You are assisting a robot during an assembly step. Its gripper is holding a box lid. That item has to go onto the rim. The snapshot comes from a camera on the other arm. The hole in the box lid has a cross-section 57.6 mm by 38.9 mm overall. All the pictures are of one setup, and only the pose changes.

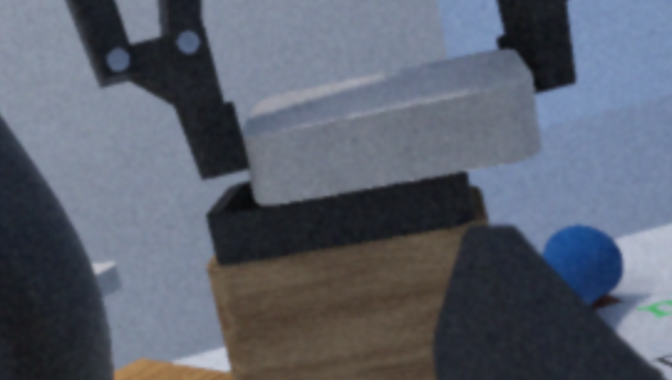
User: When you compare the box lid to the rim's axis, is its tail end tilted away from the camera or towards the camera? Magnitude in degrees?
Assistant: 5 deg towards
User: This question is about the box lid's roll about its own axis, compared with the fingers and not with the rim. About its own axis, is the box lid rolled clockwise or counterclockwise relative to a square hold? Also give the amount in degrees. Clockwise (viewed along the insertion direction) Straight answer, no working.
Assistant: 22 deg clockwise
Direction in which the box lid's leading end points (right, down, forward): [0.25, 0.93, 0.28]
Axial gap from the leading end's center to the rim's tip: 3 mm

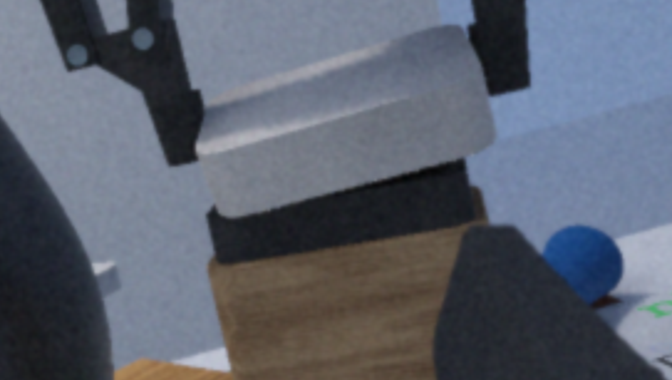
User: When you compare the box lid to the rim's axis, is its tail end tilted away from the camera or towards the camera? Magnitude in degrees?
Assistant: 12 deg towards
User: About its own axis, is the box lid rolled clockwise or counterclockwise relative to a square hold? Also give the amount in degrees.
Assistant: 1 deg clockwise
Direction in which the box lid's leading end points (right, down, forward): [0.34, 0.86, 0.38]
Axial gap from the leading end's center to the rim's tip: 7 mm

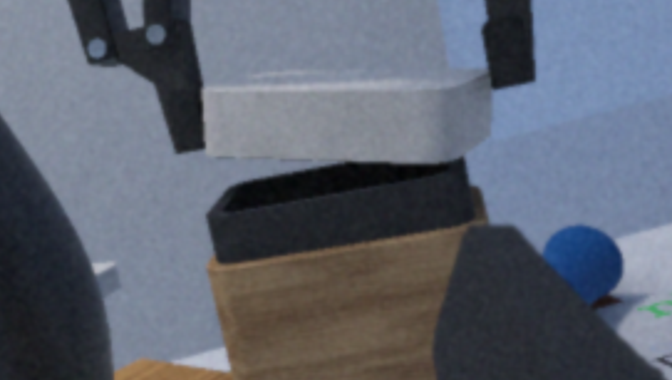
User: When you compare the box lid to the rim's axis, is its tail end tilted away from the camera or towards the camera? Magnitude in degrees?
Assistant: 1 deg towards
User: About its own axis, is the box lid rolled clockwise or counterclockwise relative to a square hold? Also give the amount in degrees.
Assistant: 17 deg clockwise
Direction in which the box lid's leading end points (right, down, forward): [0.07, 0.97, 0.24]
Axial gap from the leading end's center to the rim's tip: 6 mm
